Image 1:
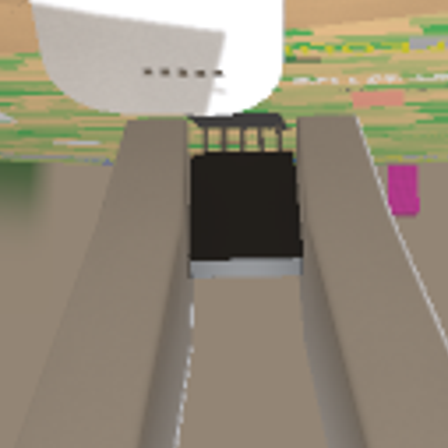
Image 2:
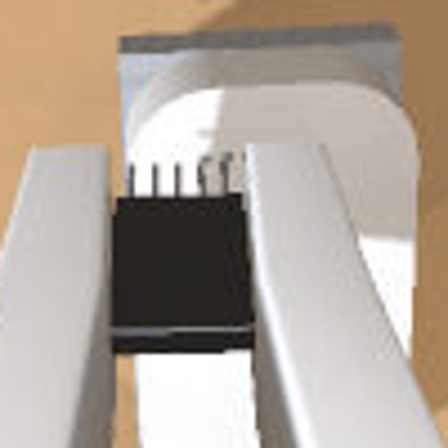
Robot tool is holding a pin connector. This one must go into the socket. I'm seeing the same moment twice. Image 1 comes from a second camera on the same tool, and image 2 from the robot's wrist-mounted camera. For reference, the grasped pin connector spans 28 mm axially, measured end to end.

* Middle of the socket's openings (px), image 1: (182, 73)
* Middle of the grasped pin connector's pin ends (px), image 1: (242, 129)
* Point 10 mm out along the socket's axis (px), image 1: (177, 124)
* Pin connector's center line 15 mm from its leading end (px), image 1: (244, 198)
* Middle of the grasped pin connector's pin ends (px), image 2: (177, 165)
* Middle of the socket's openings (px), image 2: (249, 157)
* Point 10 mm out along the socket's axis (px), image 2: (259, 195)
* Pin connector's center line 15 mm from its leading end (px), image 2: (180, 253)
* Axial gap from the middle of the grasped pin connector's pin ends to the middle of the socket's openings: 7.8 mm
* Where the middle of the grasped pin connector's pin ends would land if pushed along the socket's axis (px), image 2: (173, 137)
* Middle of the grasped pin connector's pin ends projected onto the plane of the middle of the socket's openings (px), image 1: (243, 89)
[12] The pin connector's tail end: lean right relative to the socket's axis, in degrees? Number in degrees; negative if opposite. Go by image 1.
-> 2
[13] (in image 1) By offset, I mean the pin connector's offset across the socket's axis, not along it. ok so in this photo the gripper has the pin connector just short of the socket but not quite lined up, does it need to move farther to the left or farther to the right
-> farther to the left
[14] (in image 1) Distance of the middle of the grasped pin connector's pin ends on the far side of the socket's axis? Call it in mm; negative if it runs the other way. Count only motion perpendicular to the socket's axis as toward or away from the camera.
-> 2.3
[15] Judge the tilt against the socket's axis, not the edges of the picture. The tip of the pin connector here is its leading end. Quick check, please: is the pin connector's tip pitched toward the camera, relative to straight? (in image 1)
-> No
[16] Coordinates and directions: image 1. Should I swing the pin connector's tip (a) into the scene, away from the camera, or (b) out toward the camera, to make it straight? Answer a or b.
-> b
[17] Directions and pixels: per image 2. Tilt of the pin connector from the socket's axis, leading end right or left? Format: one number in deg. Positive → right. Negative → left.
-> 5
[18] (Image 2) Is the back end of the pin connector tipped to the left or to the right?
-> left
